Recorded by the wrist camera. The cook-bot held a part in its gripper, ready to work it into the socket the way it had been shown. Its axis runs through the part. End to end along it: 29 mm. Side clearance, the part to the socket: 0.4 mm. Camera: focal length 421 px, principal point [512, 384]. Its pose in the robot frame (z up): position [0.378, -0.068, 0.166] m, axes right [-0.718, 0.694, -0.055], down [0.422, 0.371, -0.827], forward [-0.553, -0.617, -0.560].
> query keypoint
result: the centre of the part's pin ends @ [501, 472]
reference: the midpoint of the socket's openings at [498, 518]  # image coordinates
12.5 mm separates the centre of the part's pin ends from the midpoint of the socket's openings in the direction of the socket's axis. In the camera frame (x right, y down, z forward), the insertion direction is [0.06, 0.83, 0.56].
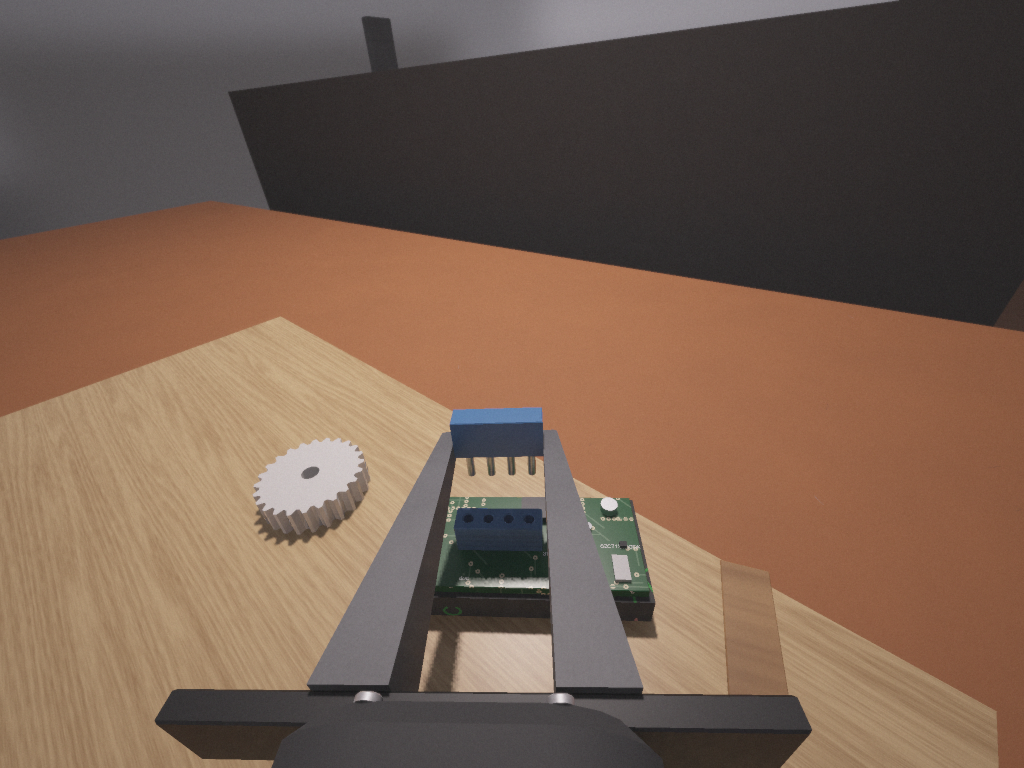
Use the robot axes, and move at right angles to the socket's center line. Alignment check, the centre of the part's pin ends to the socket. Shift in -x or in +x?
+x
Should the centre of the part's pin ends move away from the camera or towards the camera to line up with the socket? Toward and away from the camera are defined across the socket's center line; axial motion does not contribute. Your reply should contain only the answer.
Towards
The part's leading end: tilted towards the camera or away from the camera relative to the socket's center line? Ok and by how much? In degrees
Towards, 1 deg
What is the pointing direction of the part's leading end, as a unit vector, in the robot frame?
[0.01, 0.01, -1.00]
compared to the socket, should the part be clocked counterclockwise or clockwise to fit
clockwise
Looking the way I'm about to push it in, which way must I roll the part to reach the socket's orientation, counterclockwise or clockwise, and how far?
Clockwise, 2°.
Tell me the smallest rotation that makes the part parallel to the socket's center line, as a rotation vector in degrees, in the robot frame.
[0, 0, 0]
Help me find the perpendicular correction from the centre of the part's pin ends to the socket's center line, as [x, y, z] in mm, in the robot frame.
[9.7, 7.2, 0.0]
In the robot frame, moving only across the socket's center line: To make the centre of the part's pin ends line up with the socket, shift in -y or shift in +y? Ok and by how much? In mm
+y, 7.2 mm
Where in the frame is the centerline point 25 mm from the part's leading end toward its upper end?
[497, 423]
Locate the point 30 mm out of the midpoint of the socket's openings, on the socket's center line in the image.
[492, 462]
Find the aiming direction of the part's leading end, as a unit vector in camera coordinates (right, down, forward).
[0.05, 0.83, 0.55]
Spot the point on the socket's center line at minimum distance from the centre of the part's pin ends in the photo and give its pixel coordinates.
[496, 496]
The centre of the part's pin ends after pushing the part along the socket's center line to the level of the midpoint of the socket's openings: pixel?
[504, 494]
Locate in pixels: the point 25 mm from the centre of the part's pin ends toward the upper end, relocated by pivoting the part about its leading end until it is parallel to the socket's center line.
[497, 424]
